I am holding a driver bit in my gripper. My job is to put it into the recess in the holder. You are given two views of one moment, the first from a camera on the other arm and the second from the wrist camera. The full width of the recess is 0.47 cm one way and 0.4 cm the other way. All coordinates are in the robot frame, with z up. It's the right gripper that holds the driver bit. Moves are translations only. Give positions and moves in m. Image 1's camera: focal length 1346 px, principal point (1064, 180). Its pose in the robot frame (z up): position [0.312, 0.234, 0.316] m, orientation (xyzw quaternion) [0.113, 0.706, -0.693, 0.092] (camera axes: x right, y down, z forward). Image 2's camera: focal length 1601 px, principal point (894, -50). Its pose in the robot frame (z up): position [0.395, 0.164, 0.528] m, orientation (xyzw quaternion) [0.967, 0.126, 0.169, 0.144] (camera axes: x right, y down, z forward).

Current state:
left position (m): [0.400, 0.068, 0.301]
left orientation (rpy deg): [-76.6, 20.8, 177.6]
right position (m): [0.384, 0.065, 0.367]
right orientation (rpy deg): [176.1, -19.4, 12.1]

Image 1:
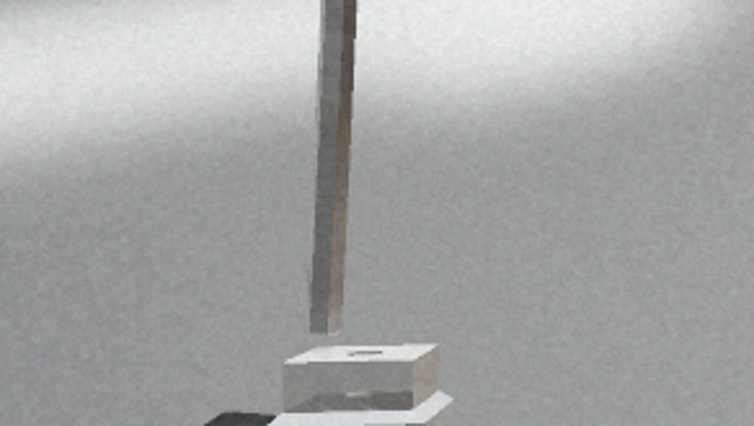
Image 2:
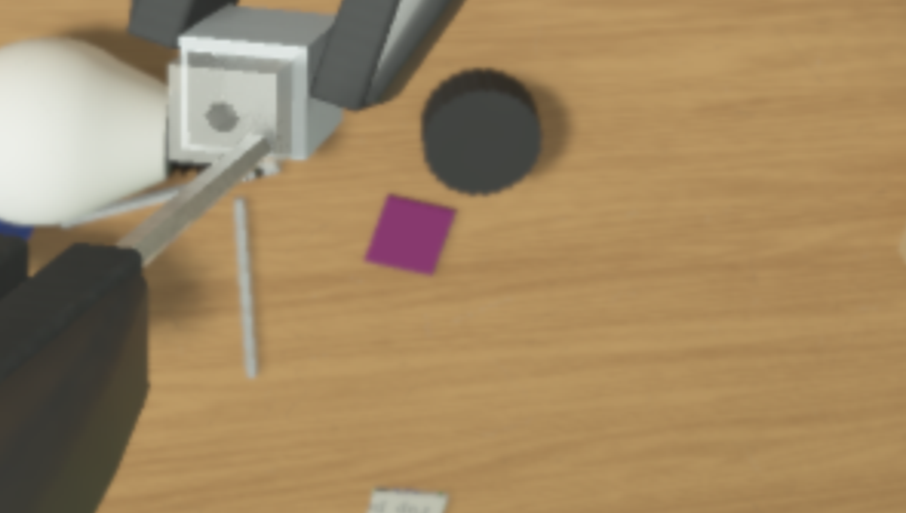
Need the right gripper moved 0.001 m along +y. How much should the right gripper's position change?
[0.000, 0.001, 0.000]

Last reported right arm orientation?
[176.1, -19.4, 12.1]
